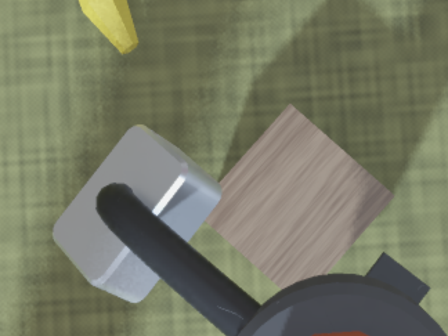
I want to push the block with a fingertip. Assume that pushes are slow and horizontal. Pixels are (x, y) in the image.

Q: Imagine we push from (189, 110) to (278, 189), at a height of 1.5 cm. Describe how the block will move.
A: It slides along with almost no turn.
